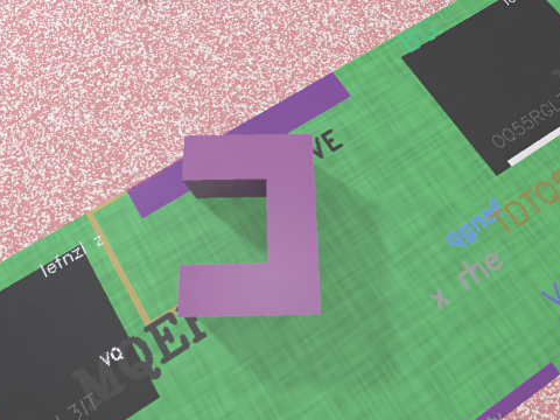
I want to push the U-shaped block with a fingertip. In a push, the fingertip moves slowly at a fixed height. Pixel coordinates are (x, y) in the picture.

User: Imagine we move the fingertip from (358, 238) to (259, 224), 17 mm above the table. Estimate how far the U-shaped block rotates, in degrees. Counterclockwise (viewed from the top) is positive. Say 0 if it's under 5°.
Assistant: 0
